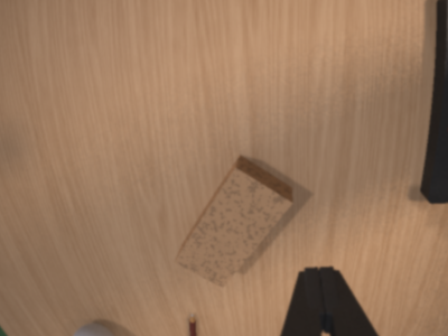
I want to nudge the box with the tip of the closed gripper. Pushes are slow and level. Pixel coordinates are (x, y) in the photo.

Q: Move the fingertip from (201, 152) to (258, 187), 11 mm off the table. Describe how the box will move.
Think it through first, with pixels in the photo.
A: In the photo, it goes mostly right.
The center of mass is at (229, 226).
The push's line passes above the center of mass.
Pushing right, above the center of mass, turns it clockwise.
Answer: It slides, and turns clockwise by about 30° (seen from above).
